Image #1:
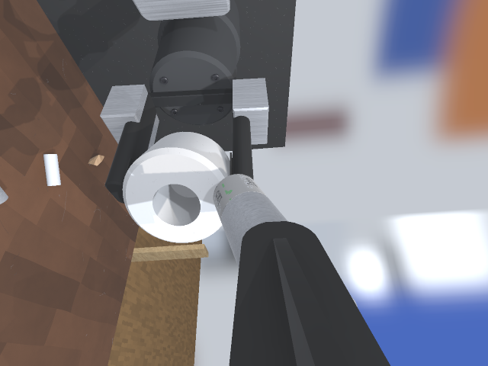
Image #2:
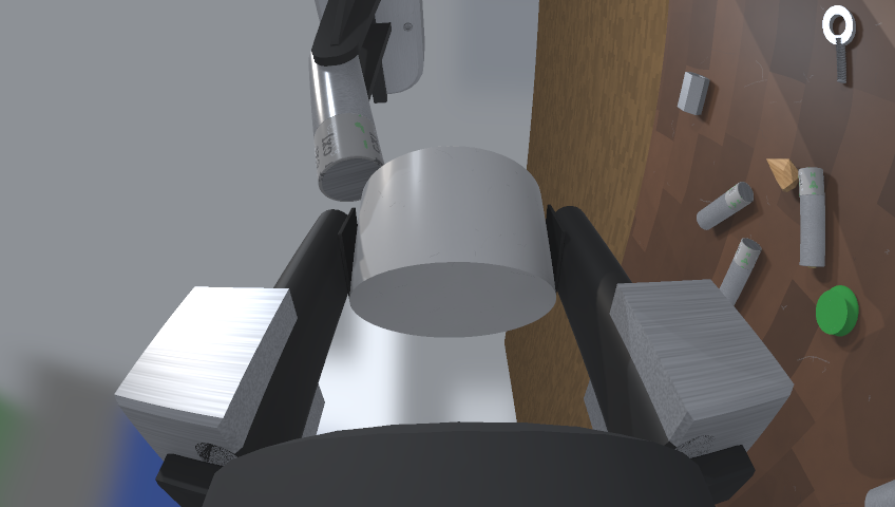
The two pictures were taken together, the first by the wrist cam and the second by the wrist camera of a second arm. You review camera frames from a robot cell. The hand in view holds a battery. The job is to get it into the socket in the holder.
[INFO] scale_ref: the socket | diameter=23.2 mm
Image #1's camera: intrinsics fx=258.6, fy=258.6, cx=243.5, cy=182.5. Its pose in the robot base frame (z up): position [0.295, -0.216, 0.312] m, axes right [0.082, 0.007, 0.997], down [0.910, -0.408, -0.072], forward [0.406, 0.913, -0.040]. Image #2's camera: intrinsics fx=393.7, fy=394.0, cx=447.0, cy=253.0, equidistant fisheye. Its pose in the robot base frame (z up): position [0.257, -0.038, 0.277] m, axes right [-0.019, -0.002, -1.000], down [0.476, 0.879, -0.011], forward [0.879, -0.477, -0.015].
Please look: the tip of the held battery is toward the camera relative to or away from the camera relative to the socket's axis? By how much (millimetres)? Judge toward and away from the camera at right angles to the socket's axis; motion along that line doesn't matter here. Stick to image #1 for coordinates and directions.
Toward, 16 mm
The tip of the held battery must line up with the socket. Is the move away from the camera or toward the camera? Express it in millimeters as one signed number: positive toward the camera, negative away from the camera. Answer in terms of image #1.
-16
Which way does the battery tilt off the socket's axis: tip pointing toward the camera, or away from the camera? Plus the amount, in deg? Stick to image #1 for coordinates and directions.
Away, 6.1°
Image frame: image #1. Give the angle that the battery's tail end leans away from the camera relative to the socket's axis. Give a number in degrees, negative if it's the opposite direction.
-6.1
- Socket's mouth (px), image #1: (176, 205)
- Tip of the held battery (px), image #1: (236, 195)
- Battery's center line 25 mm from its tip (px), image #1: (252, 223)
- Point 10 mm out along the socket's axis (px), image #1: (171, 216)
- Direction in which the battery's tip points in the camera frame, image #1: [-0.27, -0.37, 0.89]
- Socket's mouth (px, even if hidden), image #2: (451, 206)
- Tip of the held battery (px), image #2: (352, 181)
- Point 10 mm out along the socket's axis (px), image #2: (450, 180)
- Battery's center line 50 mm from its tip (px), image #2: (337, 85)
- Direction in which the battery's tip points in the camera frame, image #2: [0.28, 0.85, -0.45]
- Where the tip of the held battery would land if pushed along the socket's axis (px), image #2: (350, 195)
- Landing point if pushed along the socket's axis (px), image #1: (236, 190)
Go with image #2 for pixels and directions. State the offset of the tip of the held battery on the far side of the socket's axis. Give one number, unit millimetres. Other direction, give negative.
-2
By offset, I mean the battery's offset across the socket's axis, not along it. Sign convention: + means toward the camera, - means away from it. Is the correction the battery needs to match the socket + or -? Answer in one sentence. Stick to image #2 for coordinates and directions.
The correction is -.
